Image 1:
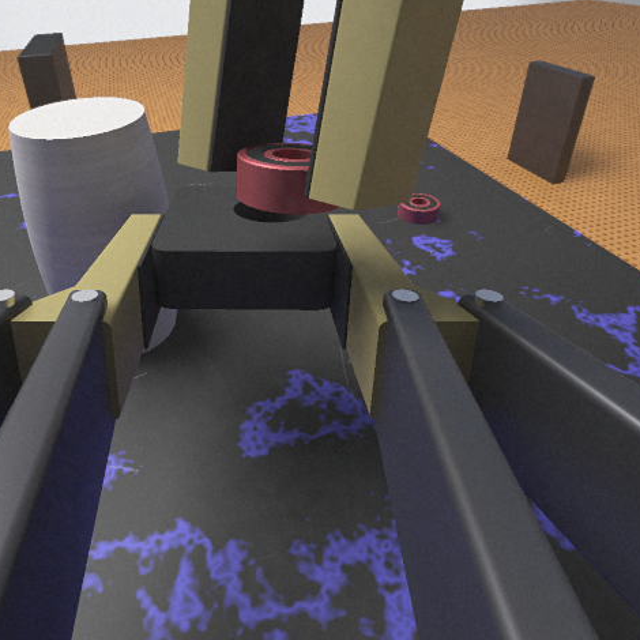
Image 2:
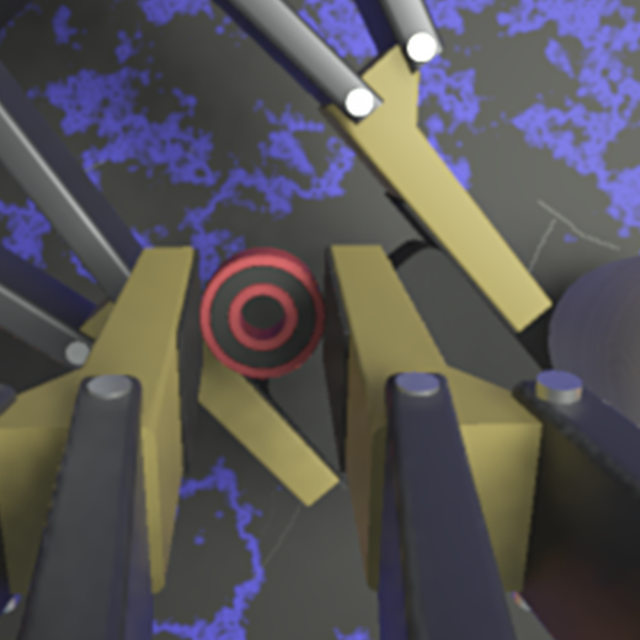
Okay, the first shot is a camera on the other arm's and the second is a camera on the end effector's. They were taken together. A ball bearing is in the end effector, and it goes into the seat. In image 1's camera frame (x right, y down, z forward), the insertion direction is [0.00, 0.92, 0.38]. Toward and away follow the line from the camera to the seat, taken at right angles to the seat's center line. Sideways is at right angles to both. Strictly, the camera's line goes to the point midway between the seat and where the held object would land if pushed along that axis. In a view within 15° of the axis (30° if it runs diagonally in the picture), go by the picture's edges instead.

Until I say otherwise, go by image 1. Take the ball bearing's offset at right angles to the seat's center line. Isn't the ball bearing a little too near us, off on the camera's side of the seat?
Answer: Yes
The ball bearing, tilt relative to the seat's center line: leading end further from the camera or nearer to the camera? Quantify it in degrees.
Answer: 1° nearer
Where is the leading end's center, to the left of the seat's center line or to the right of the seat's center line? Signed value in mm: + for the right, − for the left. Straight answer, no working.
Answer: 4
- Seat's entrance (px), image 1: [271, 208]
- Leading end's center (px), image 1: [290, 195]
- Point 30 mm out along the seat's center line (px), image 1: [273, 102]
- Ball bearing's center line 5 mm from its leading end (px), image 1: [292, 170]
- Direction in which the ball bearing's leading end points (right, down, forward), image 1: [-0.02, 0.93, 0.37]
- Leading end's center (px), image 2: [262, 306]
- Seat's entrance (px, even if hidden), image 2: [407, 441]
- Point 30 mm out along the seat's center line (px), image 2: [439, 502]
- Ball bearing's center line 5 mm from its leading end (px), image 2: [262, 313]
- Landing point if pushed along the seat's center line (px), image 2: [261, 288]
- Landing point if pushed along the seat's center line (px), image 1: [287, 279]
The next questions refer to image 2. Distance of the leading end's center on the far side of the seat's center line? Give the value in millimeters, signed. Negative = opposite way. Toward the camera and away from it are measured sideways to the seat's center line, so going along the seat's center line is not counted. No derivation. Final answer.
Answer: -40
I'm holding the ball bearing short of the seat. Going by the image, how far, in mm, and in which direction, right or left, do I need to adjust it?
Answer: 17 mm, right
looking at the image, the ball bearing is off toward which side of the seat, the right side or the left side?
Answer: the left side
